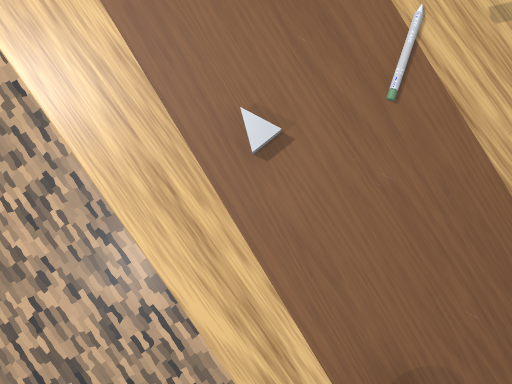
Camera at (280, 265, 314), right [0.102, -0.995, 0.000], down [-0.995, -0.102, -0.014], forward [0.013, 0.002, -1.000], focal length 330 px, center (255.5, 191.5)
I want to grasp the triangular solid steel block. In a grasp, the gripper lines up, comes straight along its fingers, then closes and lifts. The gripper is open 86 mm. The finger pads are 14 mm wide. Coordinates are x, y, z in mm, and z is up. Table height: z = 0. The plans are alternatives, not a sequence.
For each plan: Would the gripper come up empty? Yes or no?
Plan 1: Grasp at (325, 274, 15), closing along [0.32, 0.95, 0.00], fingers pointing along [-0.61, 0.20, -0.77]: Yes
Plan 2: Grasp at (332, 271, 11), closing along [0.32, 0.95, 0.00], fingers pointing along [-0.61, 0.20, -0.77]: Yes
